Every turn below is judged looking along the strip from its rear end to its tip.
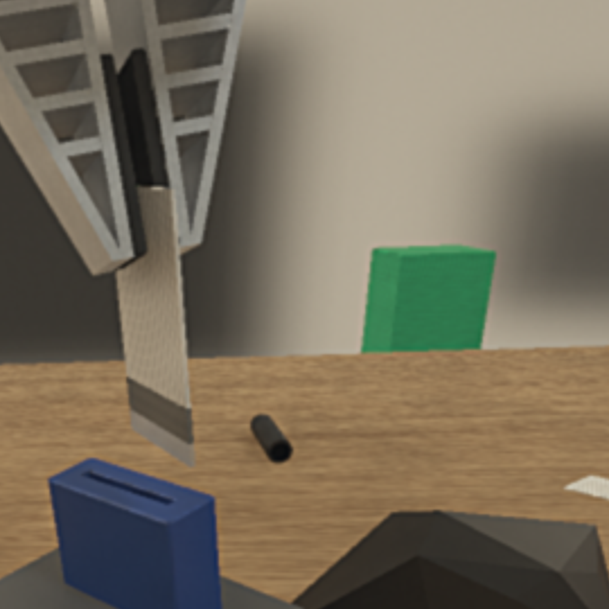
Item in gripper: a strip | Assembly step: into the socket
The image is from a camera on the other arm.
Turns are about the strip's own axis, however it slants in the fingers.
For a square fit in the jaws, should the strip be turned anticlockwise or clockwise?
clockwise
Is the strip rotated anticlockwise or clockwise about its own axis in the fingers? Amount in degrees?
9 degrees anticlockwise
